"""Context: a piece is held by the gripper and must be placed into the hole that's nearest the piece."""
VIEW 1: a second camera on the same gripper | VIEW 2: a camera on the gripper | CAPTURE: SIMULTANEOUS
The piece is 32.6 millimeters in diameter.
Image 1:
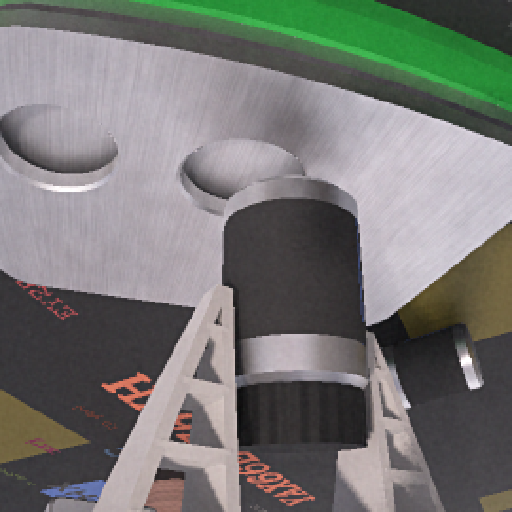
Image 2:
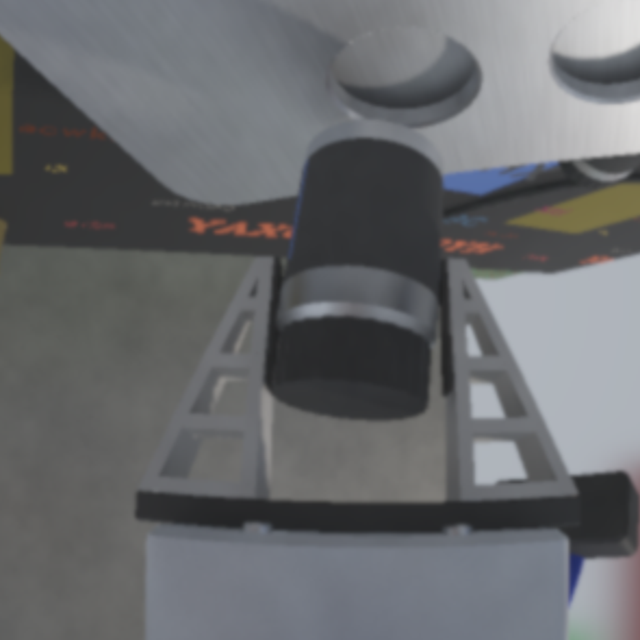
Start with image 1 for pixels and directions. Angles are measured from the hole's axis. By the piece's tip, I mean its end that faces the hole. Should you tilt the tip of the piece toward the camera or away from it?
away
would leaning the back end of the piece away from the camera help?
no
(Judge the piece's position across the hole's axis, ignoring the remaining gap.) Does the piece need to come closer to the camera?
No.
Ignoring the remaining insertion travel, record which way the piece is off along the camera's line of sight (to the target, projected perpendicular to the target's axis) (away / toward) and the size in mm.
Toward, 7.8 mm
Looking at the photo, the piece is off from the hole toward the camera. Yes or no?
Yes
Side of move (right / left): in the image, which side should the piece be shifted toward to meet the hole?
Left
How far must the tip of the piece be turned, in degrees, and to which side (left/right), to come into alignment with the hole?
2 degrees, right
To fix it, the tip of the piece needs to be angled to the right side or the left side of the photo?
It needs to be angled to the right side.
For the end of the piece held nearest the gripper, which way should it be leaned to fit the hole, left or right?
left
